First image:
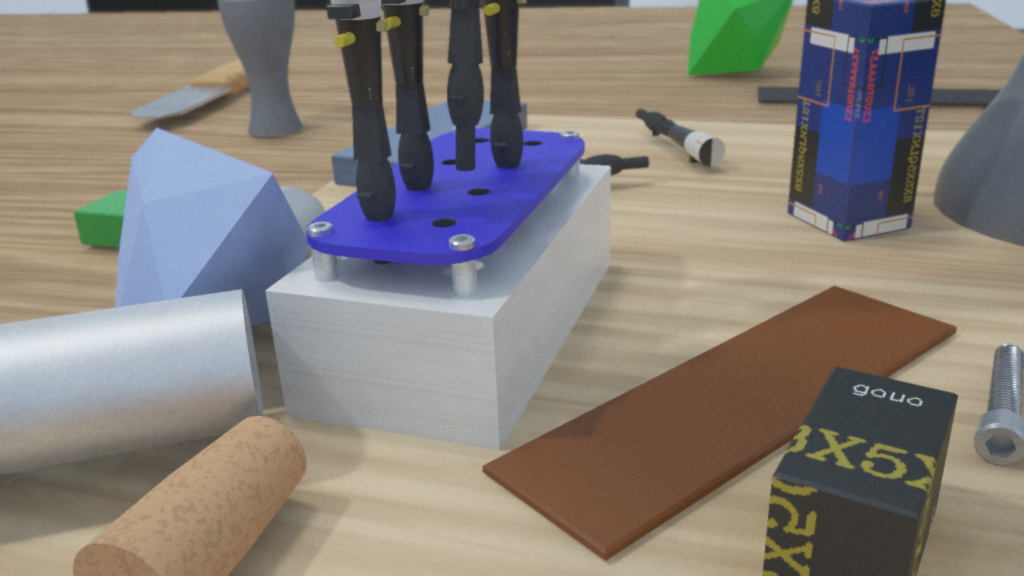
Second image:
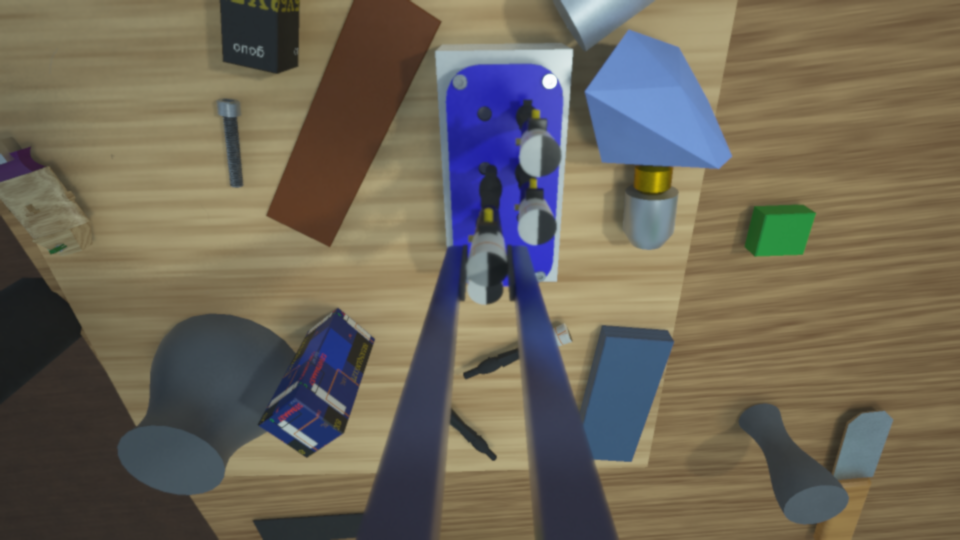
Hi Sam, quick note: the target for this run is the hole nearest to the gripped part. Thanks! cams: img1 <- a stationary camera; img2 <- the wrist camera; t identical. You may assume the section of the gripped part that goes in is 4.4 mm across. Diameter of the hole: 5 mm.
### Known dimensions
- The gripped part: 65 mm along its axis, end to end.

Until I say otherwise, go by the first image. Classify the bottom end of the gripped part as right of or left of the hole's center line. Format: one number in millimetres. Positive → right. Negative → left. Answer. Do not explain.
-2.7
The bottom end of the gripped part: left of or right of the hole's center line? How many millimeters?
Left, 2.7 mm
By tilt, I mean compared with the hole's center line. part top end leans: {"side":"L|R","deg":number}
{"side":"R","deg":3}
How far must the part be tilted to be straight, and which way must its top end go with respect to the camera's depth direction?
5 degrees, top end toward the camera
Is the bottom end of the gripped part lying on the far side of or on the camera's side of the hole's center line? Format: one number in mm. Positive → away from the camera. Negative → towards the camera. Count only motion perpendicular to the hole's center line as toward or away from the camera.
-0.4
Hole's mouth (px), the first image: (478, 191)
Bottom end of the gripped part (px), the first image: (465, 169)
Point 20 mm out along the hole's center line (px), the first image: (473, 105)
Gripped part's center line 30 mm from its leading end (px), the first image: (465, 31)
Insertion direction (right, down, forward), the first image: [0.04, 0.91, 0.42]
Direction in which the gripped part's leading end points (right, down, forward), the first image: [-0.02, 0.94, 0.34]
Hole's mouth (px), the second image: (485, 168)
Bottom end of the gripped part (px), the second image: (491, 169)
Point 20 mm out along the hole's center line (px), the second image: (485, 186)
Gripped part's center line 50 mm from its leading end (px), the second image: (488, 239)
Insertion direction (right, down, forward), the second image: [0.00, -0.49, 0.87]
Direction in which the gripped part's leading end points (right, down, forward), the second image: [0.02, -0.57, 0.82]
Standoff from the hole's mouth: 5.6 mm
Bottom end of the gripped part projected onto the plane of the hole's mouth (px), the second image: (491, 165)
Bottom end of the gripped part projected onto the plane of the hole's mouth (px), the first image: (467, 193)
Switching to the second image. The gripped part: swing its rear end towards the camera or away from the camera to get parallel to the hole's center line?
Towards
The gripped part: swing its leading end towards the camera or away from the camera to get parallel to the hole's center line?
Away
